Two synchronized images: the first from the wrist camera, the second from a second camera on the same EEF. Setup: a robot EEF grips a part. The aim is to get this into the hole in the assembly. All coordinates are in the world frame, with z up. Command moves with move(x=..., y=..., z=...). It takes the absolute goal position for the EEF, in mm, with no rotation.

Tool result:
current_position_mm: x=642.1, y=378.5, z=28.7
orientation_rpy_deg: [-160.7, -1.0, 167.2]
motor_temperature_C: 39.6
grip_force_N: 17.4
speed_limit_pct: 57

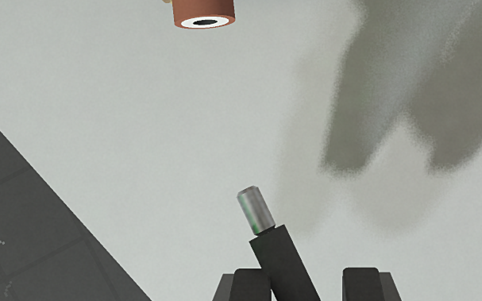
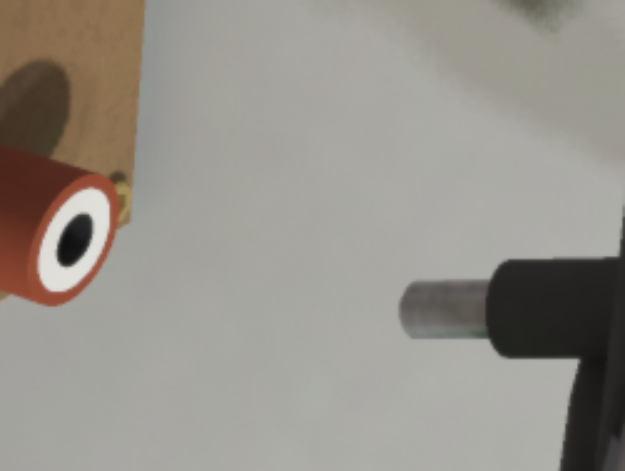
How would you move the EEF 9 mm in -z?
move(x=642.1, y=378.5, z=19.7)
